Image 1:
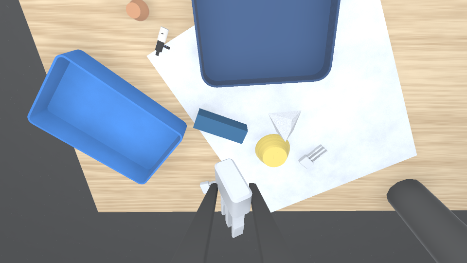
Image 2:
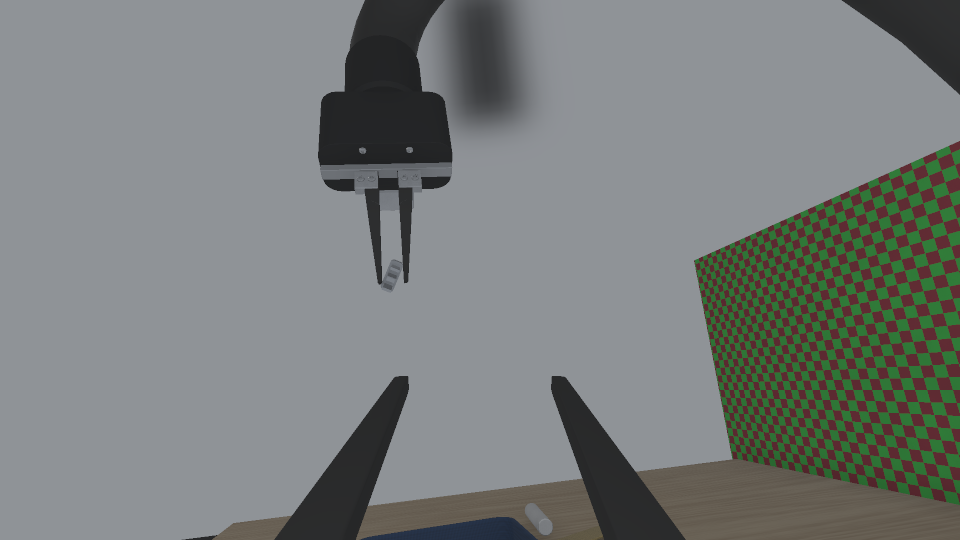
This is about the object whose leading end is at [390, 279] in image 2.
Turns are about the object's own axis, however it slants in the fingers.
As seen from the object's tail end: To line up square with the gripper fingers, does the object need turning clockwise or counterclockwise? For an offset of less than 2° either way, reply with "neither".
Clockwise
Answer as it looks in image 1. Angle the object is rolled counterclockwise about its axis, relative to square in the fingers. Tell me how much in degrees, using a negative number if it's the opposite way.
25
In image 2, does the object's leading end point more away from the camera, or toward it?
Toward
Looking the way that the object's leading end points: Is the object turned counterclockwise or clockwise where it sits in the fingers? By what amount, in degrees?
Counterclockwise, 25°
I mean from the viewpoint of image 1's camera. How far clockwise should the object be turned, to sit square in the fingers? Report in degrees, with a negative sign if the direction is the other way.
25
